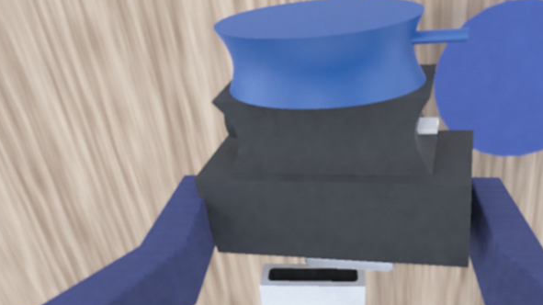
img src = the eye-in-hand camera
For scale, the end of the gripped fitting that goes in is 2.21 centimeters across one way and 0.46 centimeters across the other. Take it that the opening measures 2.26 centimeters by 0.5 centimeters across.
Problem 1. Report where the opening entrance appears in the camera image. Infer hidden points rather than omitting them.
[313, 274]

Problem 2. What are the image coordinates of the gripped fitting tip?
[350, 262]

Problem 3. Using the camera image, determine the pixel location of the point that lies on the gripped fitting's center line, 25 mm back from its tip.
[337, 176]

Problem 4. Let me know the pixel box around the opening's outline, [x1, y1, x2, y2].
[268, 267, 358, 281]

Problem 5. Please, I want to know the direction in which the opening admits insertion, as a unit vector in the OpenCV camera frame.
[0.00, 0.82, 0.57]

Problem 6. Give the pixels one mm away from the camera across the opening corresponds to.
2.7

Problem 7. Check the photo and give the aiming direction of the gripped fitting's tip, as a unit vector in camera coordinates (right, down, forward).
[0.12, 0.80, 0.59]

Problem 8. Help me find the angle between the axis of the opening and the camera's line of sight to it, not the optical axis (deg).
48.4 degrees

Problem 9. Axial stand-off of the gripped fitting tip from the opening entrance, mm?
5.5 mm

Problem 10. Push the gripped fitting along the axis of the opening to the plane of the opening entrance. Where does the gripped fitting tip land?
[349, 279]

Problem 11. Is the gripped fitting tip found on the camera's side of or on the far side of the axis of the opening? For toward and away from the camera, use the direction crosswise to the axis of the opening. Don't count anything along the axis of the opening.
camera's side

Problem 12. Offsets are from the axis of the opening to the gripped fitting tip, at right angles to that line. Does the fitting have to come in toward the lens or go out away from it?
out

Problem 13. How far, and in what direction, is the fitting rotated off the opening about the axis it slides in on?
12.2 degrees clockwise

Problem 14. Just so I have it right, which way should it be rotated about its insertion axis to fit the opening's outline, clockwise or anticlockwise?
Anticlockwise

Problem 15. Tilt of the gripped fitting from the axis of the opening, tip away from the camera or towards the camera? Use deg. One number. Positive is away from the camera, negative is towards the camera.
1.5

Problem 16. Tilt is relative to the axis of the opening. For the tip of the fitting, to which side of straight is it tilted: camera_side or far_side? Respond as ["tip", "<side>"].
["tip", "far_side"]

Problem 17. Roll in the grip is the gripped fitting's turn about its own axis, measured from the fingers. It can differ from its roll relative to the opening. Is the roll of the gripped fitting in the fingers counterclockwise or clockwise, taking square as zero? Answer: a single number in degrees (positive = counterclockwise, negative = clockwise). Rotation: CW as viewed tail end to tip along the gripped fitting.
-12.1

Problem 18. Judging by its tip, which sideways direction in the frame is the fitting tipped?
Right

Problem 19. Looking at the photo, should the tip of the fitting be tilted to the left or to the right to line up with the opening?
To the left.
